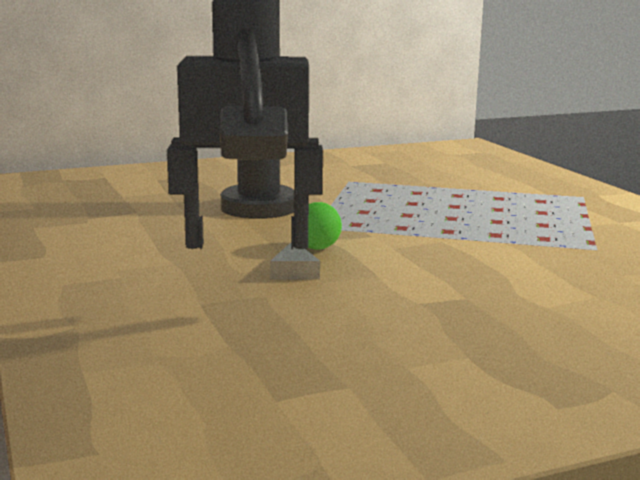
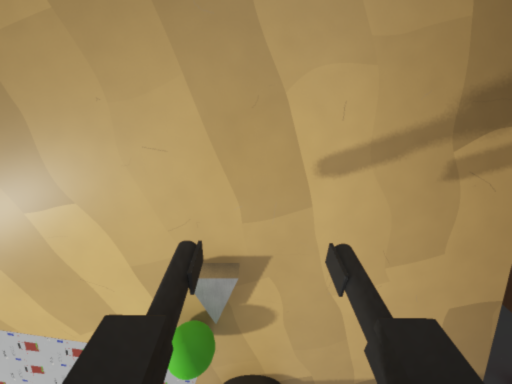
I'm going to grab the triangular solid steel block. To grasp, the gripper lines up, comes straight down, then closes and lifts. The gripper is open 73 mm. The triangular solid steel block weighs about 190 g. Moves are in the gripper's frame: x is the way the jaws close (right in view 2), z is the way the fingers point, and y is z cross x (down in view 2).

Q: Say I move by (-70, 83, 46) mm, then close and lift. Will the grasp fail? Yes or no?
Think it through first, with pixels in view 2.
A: Open fingertips: (143, 285) and (222, 286)
Their height above the table: 6 mm
Way in: a finger hits the triangular solid steel block at (230, 294).
Answer: Yes
